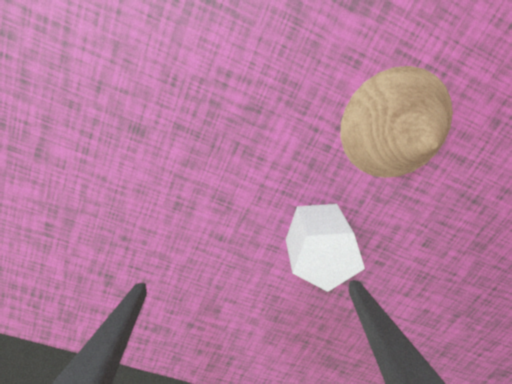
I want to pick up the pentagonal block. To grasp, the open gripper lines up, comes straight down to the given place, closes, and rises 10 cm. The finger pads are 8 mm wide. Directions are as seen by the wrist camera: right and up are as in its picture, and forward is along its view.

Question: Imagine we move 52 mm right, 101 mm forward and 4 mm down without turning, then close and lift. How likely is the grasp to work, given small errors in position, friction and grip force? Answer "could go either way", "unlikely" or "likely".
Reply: likely

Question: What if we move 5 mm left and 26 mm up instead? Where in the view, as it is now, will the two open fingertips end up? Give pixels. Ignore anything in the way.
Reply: (136, 230) and (338, 228)
